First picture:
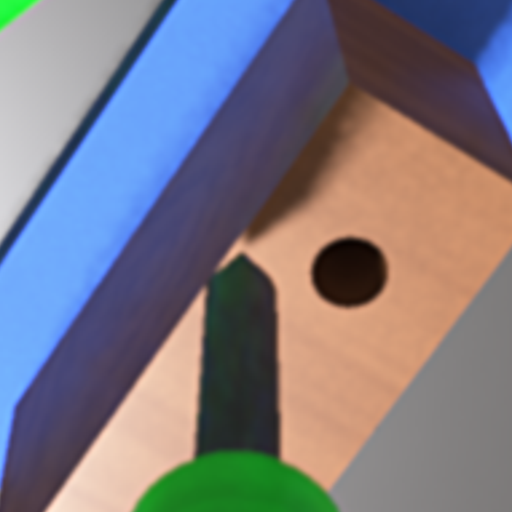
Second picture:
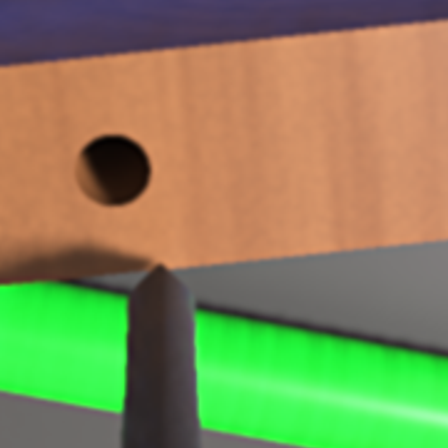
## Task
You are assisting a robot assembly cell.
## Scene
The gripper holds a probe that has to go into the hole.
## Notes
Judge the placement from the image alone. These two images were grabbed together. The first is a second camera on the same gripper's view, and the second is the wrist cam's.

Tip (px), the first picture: (241, 256)
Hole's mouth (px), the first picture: (349, 272)
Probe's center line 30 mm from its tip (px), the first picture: (237, 456)
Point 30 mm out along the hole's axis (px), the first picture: (393, 487)
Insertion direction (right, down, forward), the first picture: [-0.04, -0.31, 0.95]
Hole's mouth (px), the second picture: (113, 170)
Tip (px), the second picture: (160, 267)
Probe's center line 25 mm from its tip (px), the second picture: (161, 427)
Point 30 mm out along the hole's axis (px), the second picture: (101, 323)
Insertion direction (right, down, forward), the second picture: [-0.04, -0.31, 0.95]
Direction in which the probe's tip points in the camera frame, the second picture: [-0.04, -0.35, 0.93]
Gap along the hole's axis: 1.2 mm
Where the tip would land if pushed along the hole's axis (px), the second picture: (160, 262)
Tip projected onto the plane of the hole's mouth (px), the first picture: (241, 250)
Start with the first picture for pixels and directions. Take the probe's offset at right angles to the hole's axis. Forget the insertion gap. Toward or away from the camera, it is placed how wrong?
Too much toward the camera
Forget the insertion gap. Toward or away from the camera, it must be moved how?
Away from the camera
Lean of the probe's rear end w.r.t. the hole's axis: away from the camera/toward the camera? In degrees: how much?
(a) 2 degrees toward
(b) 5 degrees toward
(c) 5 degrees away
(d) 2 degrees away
a
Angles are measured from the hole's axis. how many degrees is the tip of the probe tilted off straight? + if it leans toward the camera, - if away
-2°
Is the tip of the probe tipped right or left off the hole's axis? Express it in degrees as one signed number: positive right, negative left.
2
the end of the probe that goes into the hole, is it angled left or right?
right
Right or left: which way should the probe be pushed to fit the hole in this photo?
It should be pushed to the right.
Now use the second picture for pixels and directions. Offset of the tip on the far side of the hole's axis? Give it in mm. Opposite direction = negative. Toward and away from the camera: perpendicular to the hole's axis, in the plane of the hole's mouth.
7.0
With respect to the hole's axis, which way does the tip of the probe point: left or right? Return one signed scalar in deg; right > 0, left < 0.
0
